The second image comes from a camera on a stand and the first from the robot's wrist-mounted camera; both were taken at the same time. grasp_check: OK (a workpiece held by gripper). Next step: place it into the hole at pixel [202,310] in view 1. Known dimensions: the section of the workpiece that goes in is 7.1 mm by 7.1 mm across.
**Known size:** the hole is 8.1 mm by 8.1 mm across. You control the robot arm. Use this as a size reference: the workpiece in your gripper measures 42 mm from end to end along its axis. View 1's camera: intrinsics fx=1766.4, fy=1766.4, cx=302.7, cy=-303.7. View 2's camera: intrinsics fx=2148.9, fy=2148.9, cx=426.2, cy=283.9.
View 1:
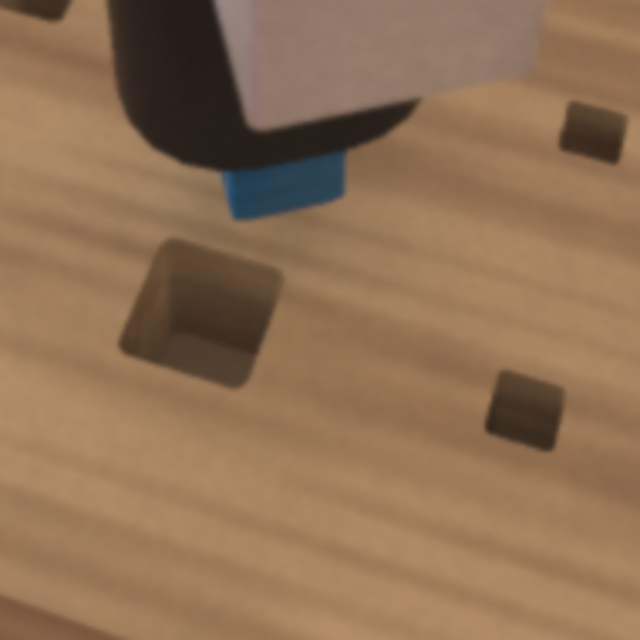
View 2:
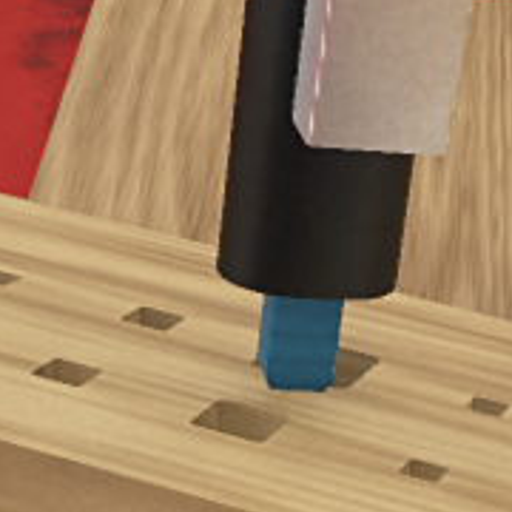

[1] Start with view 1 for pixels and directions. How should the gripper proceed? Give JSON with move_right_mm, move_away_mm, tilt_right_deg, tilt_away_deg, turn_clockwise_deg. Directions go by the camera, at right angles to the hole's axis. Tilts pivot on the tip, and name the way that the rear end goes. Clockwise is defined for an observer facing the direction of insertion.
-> {"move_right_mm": -4.8, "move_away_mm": -8.1, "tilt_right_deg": 0, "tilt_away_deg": 0, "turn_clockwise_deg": 32}
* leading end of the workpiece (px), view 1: (276, 173)
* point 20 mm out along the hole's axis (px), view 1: (188, 111)
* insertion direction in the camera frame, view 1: [0.00, 0.75, 0.66]
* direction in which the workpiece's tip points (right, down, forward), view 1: [0.00, 0.75, 0.66]
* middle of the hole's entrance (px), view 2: (241, 420)
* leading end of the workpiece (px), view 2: (293, 380)
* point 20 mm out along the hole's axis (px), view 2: (263, 230)
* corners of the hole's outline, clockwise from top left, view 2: (186, 423), (221, 397), (294, 417), (261, 443)
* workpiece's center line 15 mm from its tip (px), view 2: (310, 243)
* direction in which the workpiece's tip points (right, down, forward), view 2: [-0.14, 0.94, 0.33]
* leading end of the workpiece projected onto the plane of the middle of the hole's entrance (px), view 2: (291, 394)
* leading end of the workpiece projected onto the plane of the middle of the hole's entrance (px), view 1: (276, 188)
